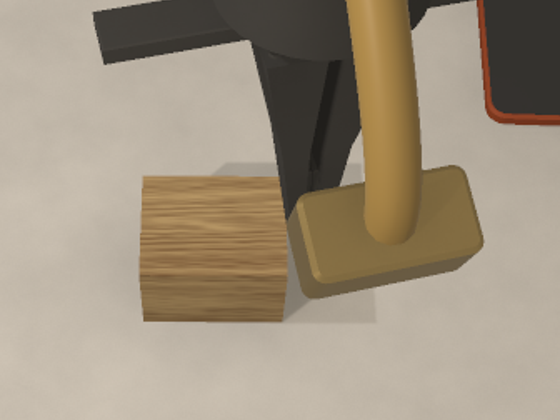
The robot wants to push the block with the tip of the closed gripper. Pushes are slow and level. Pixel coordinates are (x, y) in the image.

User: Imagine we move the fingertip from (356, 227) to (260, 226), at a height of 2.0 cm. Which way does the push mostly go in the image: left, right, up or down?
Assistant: left

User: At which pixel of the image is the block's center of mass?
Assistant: (213, 250)

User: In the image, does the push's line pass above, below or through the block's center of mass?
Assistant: Above it

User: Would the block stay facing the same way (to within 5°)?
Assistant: No
